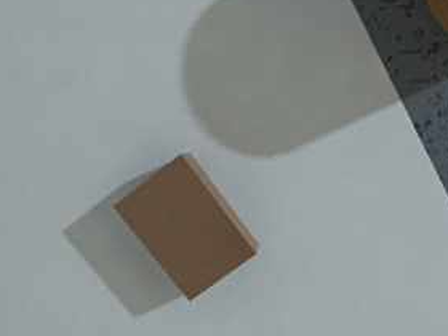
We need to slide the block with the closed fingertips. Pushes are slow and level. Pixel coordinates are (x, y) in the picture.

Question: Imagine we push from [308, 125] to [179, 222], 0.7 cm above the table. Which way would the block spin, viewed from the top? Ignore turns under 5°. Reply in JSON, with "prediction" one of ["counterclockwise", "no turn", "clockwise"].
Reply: {"prediction": "counterclockwise"}
